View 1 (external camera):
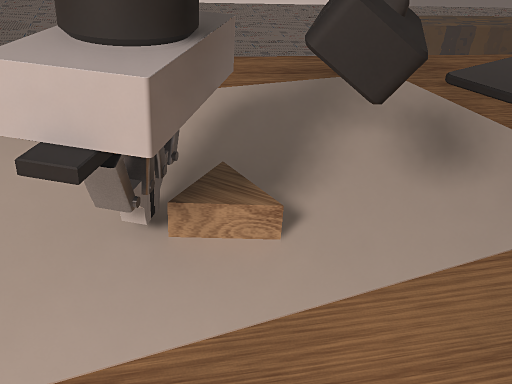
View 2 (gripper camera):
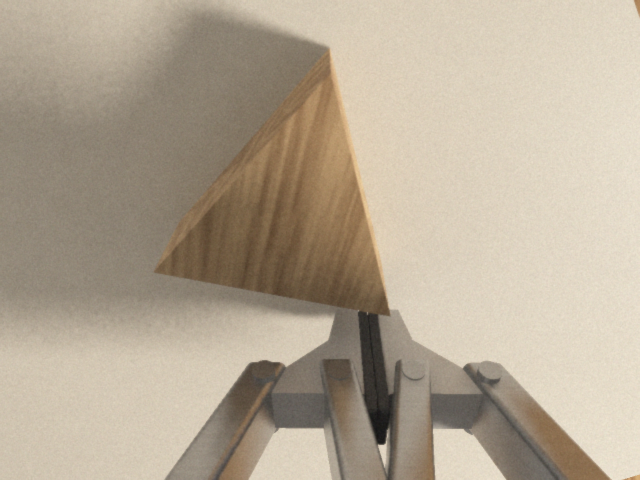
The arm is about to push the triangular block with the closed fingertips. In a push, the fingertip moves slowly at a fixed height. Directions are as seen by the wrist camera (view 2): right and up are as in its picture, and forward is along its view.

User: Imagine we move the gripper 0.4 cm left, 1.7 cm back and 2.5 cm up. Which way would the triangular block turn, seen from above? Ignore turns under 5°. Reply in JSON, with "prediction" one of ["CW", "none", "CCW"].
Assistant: {"prediction": "CCW"}
